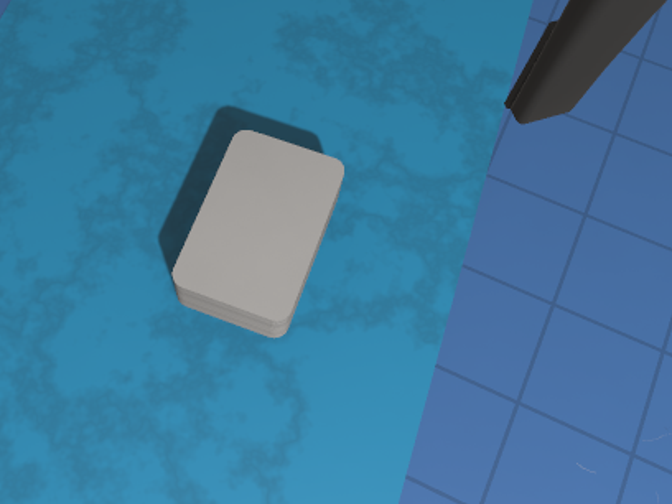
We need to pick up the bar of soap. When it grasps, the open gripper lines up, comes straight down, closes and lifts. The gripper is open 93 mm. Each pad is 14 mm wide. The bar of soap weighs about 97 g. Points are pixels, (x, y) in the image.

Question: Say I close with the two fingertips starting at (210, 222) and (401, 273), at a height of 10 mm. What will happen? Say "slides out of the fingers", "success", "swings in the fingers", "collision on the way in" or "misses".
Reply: collision on the way in
